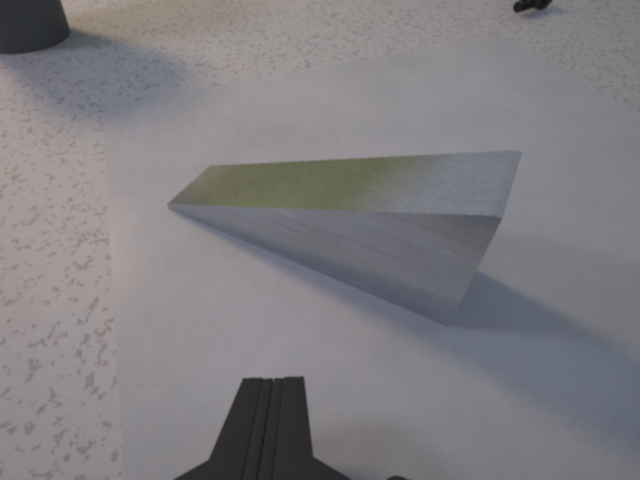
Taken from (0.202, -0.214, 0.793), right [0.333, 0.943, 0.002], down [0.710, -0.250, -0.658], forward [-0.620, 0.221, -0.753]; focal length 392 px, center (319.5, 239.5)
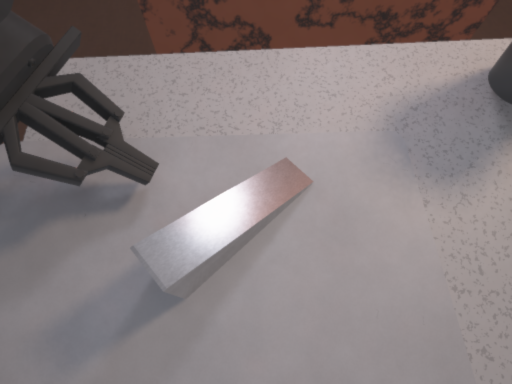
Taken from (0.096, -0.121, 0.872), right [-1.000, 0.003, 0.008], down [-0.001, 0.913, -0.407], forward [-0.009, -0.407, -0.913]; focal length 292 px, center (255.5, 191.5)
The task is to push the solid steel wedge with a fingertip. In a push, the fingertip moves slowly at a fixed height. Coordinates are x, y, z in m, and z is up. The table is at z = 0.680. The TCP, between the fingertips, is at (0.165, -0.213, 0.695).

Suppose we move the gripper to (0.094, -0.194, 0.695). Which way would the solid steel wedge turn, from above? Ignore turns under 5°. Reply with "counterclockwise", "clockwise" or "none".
clockwise
